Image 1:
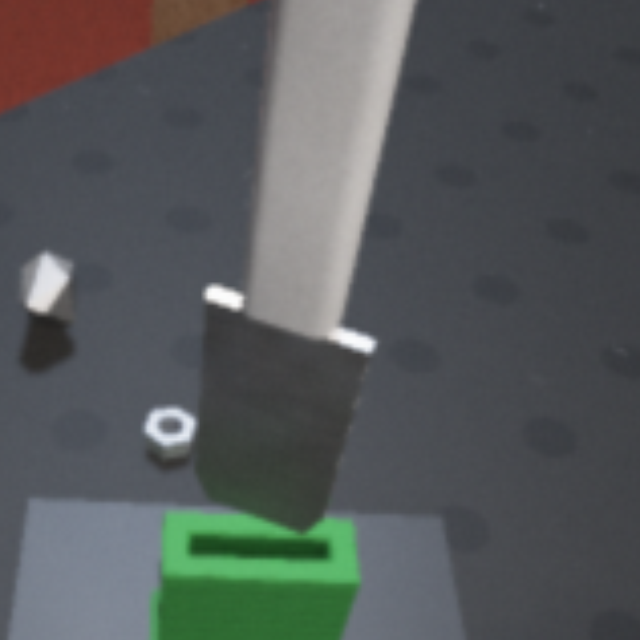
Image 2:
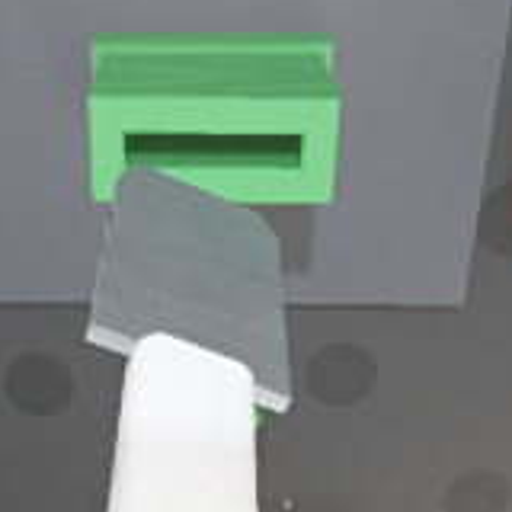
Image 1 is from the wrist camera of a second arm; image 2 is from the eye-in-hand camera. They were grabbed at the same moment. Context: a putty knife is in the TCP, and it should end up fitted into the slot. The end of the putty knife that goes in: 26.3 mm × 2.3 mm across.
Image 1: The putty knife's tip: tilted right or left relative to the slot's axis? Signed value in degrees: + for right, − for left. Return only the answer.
0
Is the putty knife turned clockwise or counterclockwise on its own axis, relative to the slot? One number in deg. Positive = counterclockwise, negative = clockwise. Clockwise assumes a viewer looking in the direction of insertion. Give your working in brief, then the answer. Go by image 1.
Across its tip, its midline runs from [208, 497] to [304, 533]
Matched to the slot, that would run from [204, 513] to [307, 516]
So it's rolled about 22° clockwise
=> -22
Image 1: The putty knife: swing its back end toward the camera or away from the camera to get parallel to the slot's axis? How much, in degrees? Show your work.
If it were straight, the putty knife would be seen about 40° from end-on
It's seen about 34° from end-on
Its back end leans 40 - 34 = 6° toward the camera, so its tip points away from the camera
=> Away, 6°
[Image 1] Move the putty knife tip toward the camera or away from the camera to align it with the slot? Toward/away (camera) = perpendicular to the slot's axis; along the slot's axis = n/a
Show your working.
Image 1: tip at [256, 515], slot at [260, 546]
Image 2: tip at [198, 191], slot at [212, 152]
Let g be the gap along the axis, d the offset away from image 1's camera, and s the offset to the right in image 1
s ≈ -1.9 mm
In image 1 it looks 5.9 mm out along the axis: 0.62 g + 0.79 d + 0.01 s = 5.9
In image 2 it looks 5.7 mm out along the axis: 0.27 g - 0.94 d + 0.22 s = 5.7
Solving: g = 13.1 mm, d = -2.8 mm
=> Away
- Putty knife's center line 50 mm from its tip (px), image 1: [286, 333]
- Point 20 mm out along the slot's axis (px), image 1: [271, 483]
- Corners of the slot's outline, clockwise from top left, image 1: [189, 532], [329, 538], [331, 560], [189, 553]
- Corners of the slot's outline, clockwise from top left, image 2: [123, 134], [303, 135], [300, 170], [124, 169]
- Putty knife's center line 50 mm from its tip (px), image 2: [190, 356]
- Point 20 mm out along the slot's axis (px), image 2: [214, 190]
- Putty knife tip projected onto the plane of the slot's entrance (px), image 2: [198, 166]
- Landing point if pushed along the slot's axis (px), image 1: [249, 554]
